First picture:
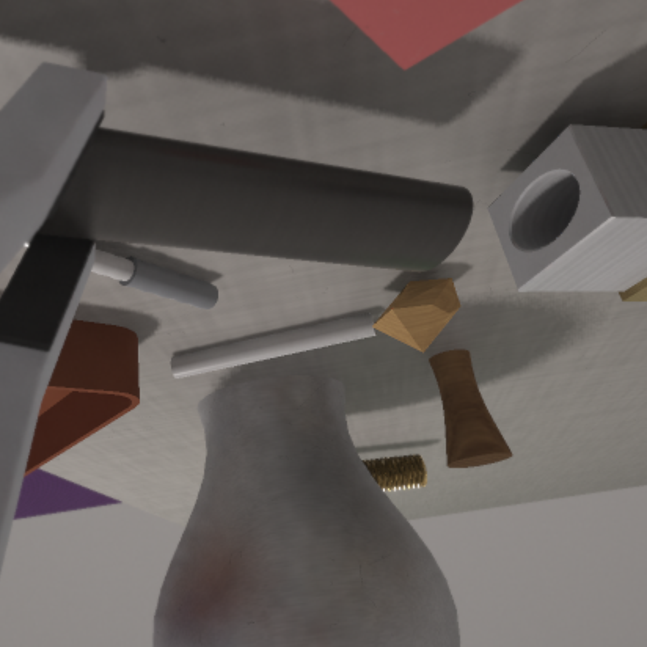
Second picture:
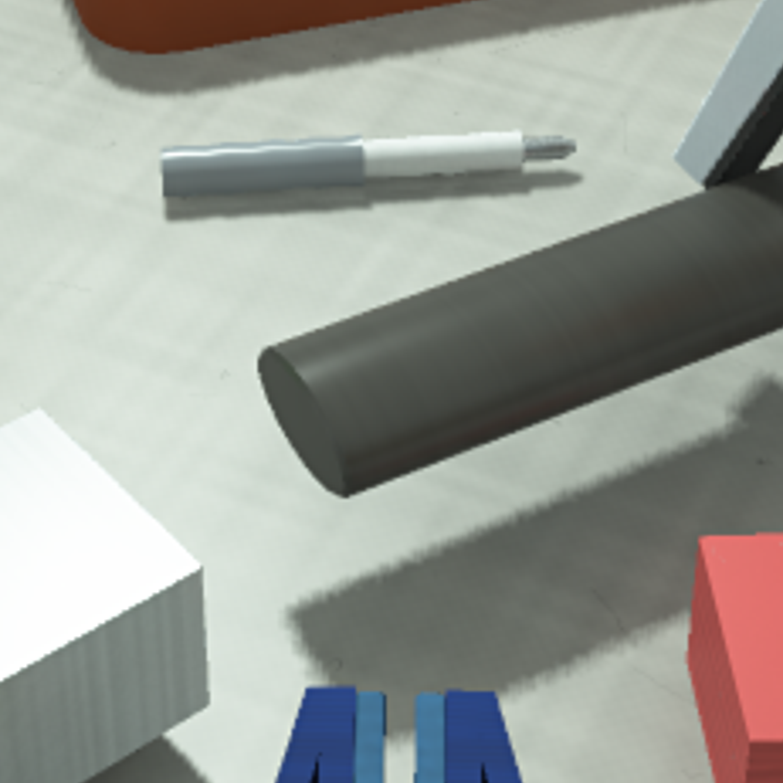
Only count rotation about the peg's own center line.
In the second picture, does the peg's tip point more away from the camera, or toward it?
toward

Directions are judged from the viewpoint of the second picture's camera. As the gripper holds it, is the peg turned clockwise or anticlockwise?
anticlockwise

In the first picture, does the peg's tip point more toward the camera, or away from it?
away

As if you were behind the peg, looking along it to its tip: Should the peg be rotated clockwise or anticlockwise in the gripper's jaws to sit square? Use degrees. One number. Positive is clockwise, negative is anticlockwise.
-11

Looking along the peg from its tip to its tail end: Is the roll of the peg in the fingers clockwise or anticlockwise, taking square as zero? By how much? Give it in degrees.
11° anticlockwise
